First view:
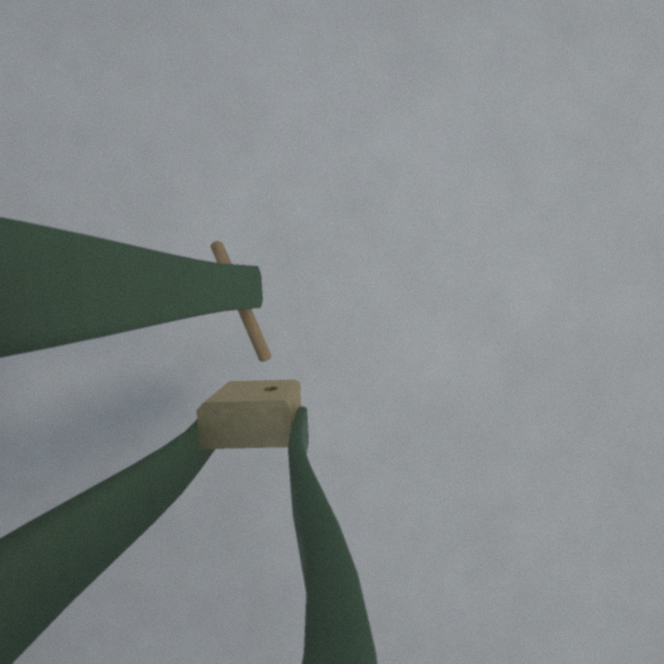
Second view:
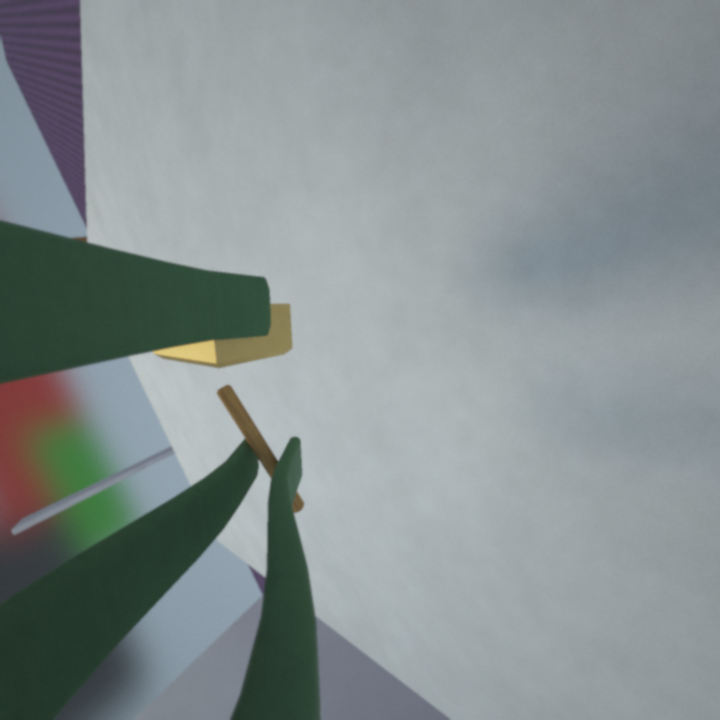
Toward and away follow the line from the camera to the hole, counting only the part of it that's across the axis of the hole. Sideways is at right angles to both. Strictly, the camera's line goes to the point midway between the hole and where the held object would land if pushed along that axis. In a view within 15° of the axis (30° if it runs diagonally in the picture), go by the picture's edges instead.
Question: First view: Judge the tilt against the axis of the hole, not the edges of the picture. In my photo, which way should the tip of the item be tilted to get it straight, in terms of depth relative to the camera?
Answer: Away from the camera
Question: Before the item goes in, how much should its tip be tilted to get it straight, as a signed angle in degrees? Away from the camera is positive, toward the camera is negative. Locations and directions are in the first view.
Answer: +20°
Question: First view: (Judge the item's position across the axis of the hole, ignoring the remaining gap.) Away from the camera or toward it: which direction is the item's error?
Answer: Away from the camera.
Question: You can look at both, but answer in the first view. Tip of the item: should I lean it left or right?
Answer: Left.
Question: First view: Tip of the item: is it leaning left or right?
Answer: Right.
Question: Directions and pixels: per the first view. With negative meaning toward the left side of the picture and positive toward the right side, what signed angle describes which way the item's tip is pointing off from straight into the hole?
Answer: +19°
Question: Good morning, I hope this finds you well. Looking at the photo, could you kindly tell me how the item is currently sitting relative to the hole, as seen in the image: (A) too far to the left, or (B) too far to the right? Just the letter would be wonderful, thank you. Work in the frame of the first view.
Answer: A
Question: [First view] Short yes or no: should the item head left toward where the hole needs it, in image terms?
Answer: No
